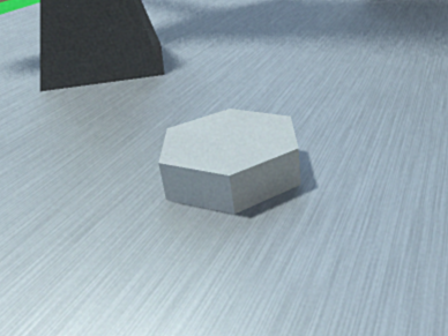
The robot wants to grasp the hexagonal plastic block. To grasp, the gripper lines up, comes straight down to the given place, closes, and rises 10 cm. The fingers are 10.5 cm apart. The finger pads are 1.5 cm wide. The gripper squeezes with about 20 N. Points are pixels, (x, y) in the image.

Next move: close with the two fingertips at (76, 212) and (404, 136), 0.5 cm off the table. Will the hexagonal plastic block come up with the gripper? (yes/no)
yes
